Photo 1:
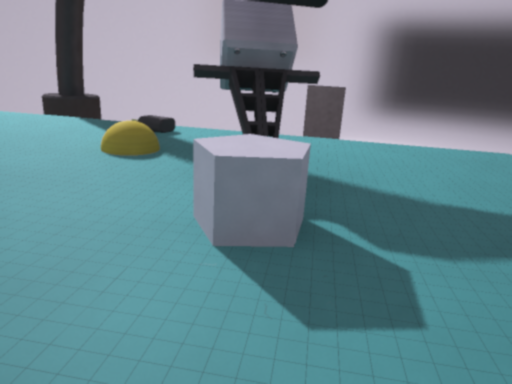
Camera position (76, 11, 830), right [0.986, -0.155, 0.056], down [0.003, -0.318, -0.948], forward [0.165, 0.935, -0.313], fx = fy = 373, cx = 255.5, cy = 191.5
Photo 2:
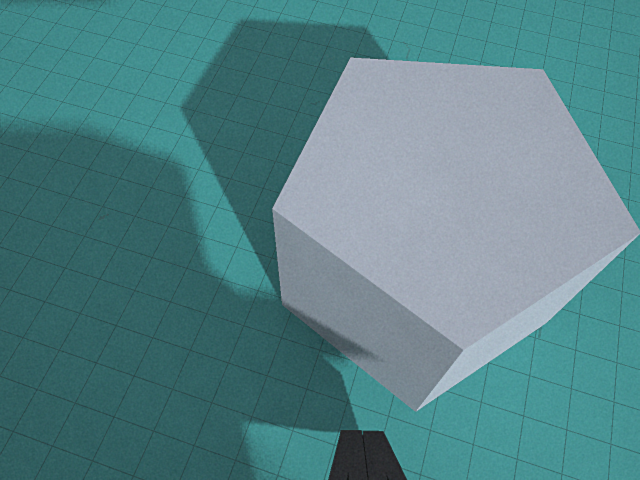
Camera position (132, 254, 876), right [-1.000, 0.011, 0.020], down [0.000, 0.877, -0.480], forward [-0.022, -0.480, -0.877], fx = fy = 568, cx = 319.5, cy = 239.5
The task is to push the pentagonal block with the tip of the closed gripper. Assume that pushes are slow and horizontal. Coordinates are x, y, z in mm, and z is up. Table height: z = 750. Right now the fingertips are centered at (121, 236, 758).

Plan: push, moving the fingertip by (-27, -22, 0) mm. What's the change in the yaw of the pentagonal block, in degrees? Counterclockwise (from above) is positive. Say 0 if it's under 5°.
29
